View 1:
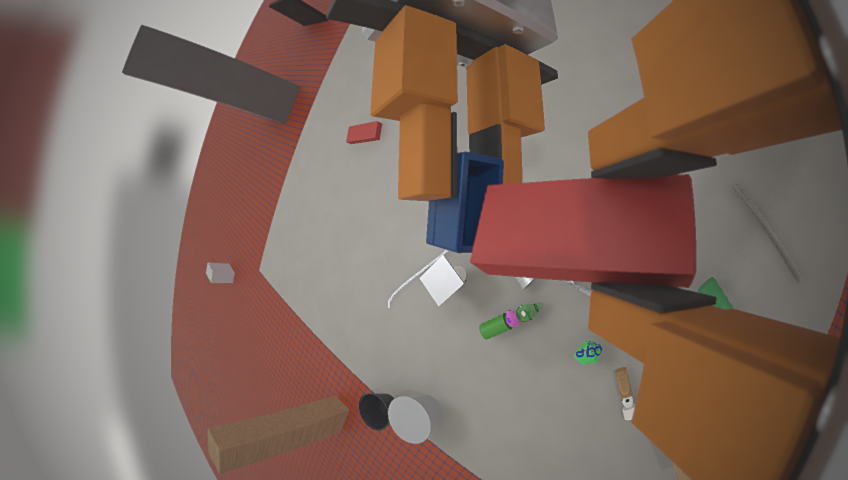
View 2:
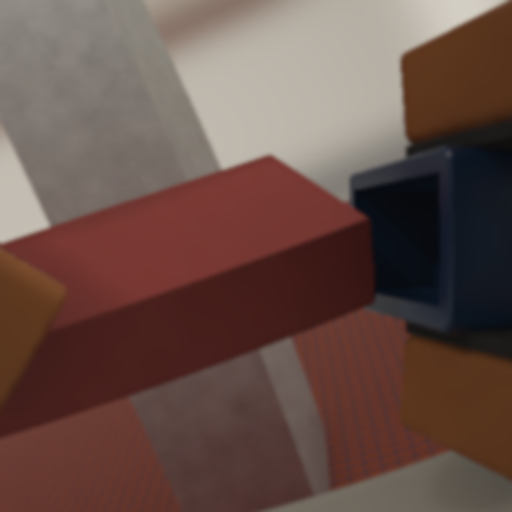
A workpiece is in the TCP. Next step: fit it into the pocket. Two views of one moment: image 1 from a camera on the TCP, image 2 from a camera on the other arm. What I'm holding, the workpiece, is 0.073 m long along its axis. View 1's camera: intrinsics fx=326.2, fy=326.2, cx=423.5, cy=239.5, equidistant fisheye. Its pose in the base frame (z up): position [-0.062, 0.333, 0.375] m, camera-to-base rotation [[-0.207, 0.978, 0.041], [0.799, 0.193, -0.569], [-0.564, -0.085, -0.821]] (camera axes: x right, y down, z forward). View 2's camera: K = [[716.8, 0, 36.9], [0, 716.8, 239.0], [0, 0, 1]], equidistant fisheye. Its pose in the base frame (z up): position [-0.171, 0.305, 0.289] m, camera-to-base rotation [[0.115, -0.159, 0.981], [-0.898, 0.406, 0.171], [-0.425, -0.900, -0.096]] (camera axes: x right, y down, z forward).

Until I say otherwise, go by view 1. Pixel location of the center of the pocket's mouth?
[481, 204]
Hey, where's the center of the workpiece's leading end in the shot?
[486, 230]
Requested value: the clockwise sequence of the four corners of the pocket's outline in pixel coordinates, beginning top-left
[468, 159], [499, 164], [493, 245], [462, 246]
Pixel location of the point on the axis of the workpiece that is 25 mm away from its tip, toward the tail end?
[549, 230]
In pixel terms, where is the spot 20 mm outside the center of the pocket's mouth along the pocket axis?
[518, 207]
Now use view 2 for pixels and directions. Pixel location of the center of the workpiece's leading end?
[324, 219]
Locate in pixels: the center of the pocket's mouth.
[390, 239]
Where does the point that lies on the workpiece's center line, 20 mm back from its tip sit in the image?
[204, 262]
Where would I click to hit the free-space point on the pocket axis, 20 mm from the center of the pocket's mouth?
[255, 239]
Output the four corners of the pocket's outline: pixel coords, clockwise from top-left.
[353, 189], [439, 171], [439, 307], [353, 289]
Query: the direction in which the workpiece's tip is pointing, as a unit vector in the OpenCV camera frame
[0.95, -0.32, 0.01]
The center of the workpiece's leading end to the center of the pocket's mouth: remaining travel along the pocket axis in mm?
7.3 mm
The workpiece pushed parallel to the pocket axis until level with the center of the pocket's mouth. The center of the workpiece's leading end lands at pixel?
[368, 220]
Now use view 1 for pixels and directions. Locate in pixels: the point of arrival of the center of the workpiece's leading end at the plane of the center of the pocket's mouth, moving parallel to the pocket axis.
[474, 227]
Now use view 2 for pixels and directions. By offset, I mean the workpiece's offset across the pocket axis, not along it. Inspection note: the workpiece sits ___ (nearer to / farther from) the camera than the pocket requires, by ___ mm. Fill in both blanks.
Farther from, 9.6 mm
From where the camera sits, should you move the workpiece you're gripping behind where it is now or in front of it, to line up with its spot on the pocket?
In front
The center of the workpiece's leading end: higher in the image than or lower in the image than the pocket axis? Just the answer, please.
Higher
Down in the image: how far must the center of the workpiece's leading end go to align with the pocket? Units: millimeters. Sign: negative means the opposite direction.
2.8
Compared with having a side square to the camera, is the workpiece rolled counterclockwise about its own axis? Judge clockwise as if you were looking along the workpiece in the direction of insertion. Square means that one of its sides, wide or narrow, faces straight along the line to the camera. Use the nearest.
No
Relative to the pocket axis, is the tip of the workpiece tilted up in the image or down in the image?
Up
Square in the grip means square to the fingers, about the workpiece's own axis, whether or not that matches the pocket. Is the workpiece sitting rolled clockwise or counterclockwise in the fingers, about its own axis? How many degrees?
24 degrees clockwise
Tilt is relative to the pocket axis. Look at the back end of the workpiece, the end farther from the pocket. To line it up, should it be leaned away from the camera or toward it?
Away
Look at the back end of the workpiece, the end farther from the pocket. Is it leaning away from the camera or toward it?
Toward it
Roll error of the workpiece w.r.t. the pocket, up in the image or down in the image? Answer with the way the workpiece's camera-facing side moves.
Down
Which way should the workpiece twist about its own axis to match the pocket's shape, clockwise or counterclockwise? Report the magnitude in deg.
24 degrees counterclockwise
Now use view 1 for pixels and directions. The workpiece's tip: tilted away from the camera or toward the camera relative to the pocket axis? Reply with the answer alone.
Toward
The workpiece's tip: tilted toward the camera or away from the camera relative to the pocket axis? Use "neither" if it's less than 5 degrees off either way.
Toward
